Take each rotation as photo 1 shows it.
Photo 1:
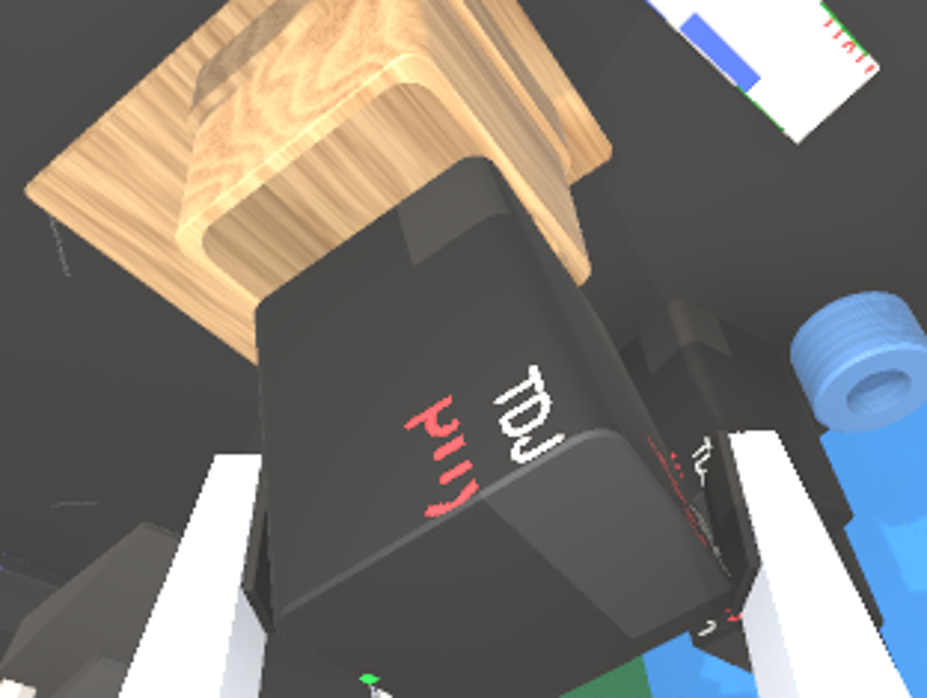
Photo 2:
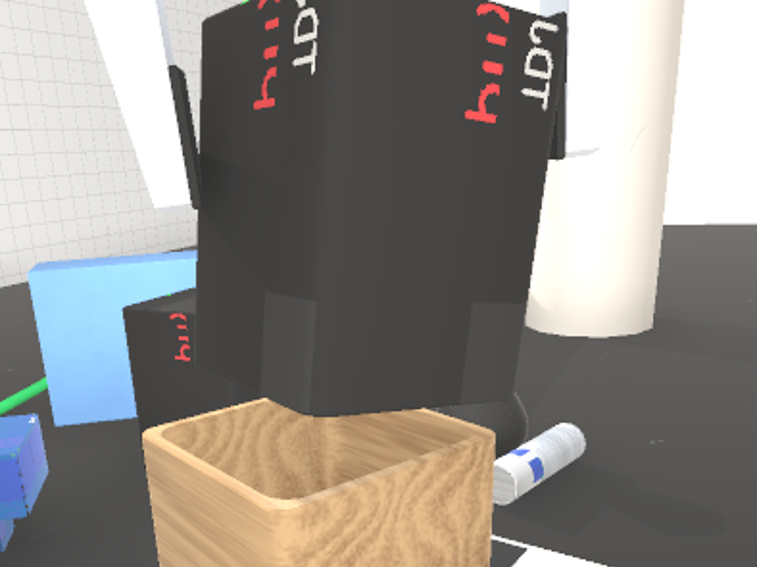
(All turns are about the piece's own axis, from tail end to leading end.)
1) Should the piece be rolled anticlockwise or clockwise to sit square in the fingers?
Clockwise
